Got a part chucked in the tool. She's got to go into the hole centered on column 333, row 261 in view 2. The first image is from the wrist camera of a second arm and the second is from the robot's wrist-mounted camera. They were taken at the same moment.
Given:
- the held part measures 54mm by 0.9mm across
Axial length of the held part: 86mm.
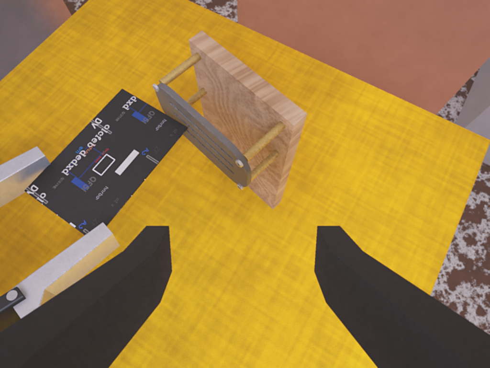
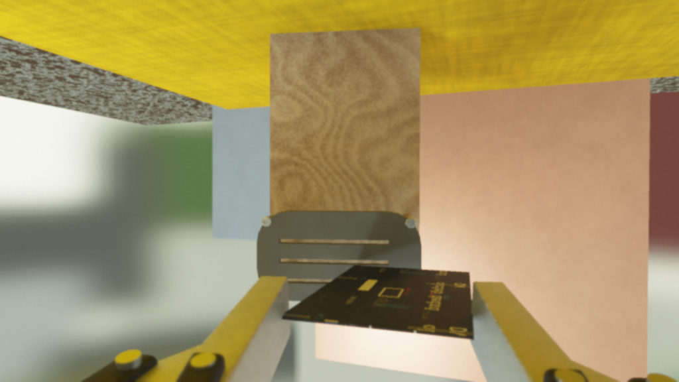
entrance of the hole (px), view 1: (201, 138)
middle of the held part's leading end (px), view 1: (154, 107)
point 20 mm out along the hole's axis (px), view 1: (177, 158)
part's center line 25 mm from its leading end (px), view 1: (128, 136)
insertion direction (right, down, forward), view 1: [0.71, -0.66, 0.27]
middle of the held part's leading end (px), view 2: (409, 269)
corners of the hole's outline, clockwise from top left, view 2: (279, 258), (387, 260), (387, 264), (279, 262)
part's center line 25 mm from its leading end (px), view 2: (402, 280)
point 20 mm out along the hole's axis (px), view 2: (328, 269)
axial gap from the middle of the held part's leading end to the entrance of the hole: 6.9 mm
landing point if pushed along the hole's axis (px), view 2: (408, 266)
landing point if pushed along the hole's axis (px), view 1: (162, 101)
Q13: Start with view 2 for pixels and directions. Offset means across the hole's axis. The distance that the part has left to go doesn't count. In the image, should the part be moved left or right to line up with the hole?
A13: Left
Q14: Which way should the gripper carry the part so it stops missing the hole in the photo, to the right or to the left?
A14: It should carry it to the left.
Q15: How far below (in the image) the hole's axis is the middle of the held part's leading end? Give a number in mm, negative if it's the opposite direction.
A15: 1.6
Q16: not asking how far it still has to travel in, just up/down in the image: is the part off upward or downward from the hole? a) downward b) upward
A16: a
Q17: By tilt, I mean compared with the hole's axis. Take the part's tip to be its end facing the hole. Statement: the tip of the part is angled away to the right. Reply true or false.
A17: true
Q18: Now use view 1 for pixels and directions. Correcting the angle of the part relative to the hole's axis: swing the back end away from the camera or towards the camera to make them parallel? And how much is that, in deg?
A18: 6° away
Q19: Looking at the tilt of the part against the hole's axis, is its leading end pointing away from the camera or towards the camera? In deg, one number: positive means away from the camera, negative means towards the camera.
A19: 6
